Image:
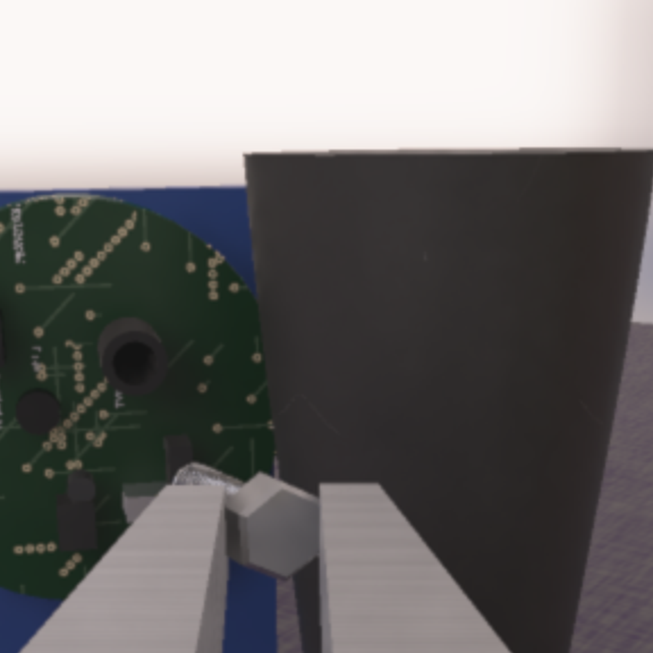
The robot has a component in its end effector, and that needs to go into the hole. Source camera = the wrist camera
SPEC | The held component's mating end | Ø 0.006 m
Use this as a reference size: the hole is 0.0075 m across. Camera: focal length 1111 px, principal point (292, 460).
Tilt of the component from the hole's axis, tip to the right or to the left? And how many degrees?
Left, 14 degrees
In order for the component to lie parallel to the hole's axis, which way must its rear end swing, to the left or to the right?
Left
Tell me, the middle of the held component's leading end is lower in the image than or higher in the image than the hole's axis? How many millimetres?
Lower, 5 mm
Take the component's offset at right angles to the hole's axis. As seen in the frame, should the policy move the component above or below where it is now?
Above
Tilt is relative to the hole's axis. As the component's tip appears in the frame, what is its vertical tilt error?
Tip tilted down
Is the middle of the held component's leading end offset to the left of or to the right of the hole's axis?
Right
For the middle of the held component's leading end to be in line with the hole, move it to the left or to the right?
Left
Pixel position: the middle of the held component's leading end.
(194, 486)
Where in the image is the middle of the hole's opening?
(135, 363)
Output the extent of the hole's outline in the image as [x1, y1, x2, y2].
[112, 341, 157, 385]
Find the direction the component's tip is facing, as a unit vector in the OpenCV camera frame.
[-0.44, -0.16, 0.88]
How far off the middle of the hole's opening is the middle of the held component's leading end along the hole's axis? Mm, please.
Hard to tell from nearly end-on: probably 38 to 58 mm. A side view would settle it.
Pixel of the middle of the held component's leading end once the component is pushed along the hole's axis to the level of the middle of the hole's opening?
(154, 391)
